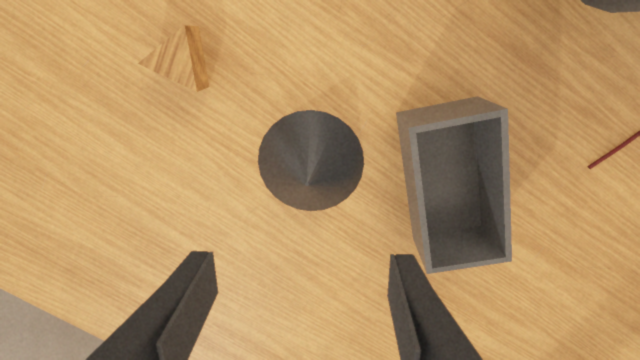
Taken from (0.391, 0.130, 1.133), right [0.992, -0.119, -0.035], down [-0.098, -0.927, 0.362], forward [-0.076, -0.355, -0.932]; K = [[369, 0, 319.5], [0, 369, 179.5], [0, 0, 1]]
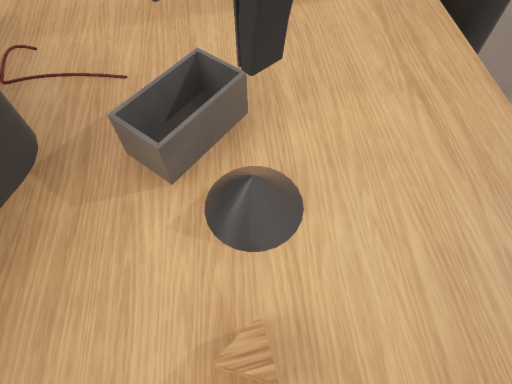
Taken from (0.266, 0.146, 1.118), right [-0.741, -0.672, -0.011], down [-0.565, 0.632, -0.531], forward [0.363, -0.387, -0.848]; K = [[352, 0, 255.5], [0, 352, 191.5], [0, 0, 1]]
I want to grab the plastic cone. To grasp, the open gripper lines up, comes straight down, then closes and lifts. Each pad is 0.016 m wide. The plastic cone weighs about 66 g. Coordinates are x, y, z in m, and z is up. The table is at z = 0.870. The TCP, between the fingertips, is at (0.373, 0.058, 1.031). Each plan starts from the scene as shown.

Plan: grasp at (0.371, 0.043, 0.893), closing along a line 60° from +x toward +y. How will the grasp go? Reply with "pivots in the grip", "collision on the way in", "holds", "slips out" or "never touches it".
slips out

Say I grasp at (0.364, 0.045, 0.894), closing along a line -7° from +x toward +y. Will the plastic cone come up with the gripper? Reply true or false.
false

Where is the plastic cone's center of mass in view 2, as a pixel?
(253, 198)

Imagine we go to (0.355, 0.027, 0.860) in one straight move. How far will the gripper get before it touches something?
About 0.146 m

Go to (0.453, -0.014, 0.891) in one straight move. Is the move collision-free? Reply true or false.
false
